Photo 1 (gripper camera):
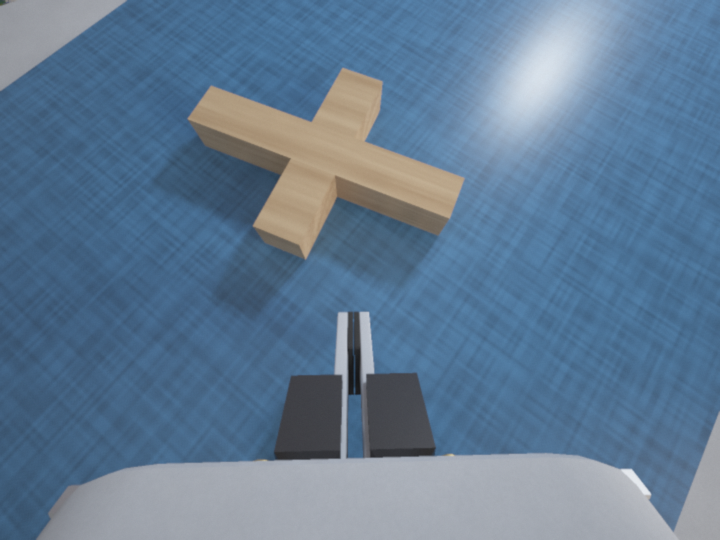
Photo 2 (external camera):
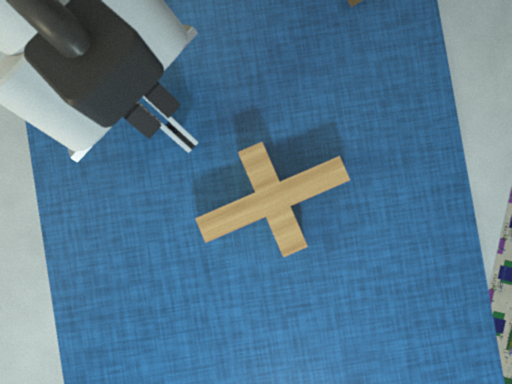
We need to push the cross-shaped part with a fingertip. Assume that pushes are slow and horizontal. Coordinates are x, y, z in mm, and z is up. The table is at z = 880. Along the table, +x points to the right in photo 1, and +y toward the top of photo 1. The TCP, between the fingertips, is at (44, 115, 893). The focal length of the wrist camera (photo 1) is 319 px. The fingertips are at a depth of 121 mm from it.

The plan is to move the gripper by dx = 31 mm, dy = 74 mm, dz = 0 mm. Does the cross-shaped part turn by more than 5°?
Yes

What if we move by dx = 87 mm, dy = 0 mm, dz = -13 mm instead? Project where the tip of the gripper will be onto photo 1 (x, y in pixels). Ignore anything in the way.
(559, 337)
